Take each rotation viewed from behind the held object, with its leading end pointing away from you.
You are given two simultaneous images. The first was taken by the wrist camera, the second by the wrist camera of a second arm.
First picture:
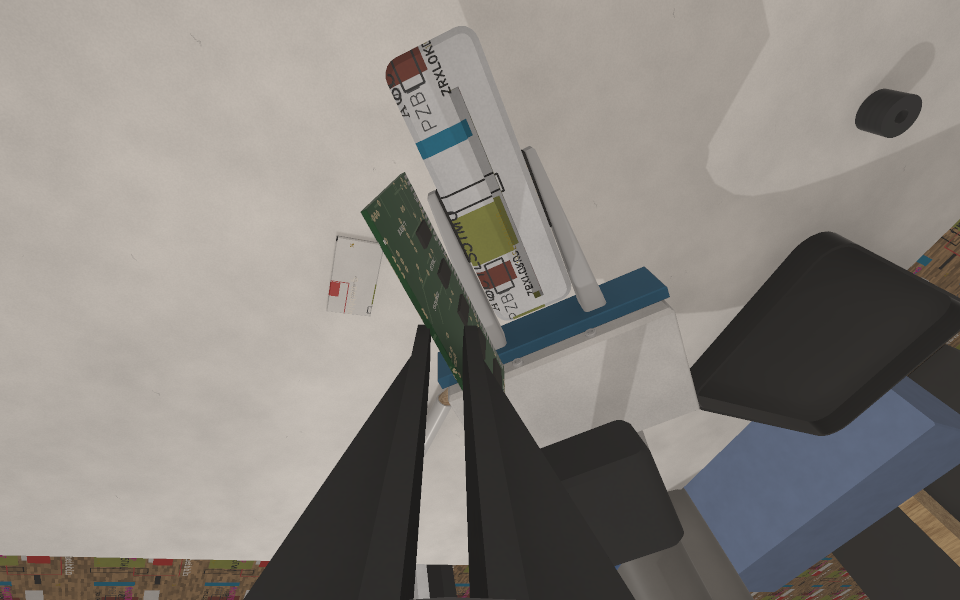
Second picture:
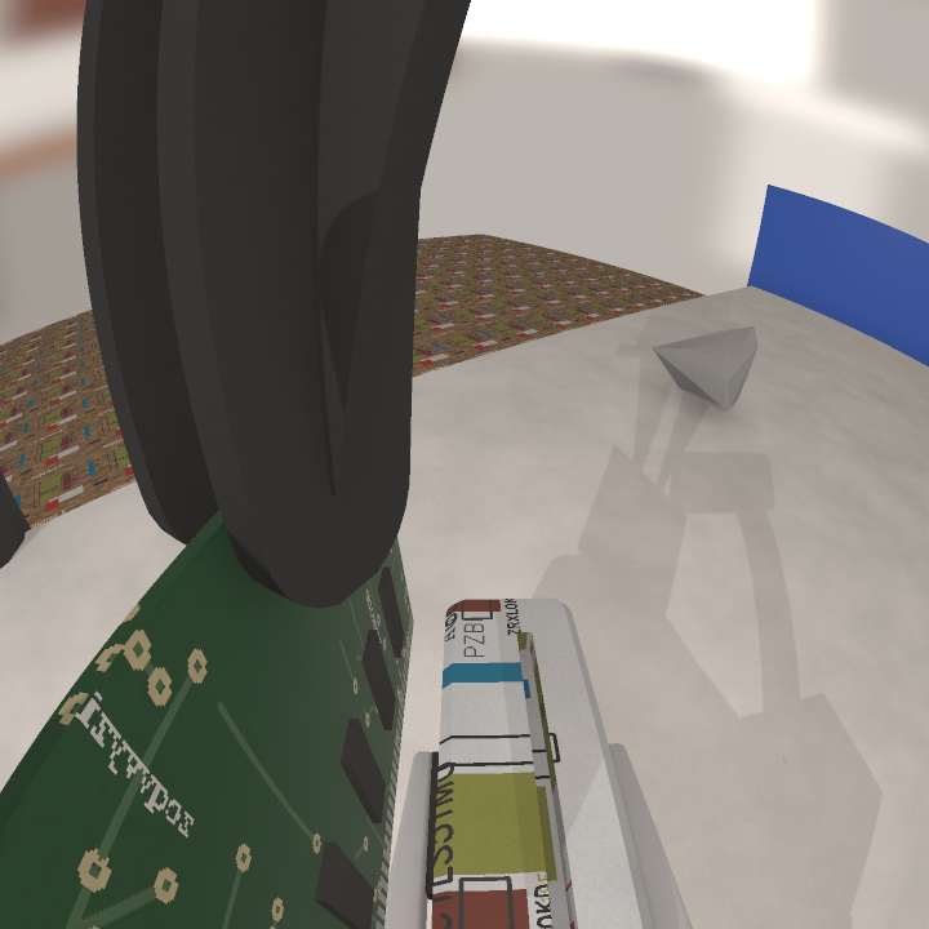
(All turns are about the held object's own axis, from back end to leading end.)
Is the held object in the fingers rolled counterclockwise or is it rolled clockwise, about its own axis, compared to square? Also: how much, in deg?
Counterclockwise, 28 degrees

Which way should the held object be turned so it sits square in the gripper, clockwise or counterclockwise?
Clockwise
